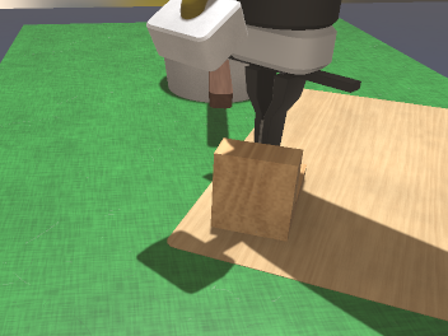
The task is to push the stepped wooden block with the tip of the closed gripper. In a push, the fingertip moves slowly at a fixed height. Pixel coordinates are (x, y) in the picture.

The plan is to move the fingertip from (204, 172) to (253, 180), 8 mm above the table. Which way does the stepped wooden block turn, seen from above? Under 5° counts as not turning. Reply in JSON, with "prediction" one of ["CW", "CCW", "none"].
{"prediction": "CW"}
